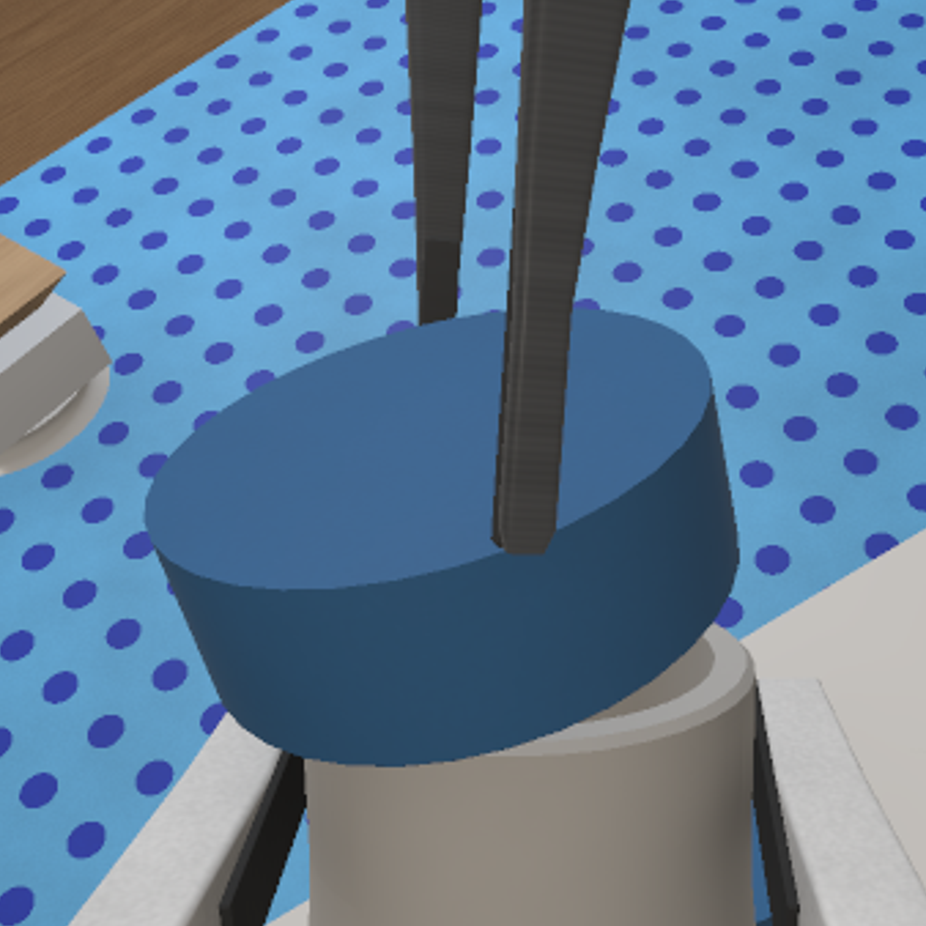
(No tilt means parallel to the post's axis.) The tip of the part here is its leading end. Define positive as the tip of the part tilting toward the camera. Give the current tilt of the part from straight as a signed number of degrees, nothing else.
-16
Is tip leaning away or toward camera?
away
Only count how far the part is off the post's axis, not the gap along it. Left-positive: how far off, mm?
5 mm
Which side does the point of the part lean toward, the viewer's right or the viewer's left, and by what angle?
The viewer's right, 12°
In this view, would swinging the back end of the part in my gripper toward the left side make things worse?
Yes
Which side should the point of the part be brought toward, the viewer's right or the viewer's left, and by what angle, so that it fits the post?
The viewer's left, 12°
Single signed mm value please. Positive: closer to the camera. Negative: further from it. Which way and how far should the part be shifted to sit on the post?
-5
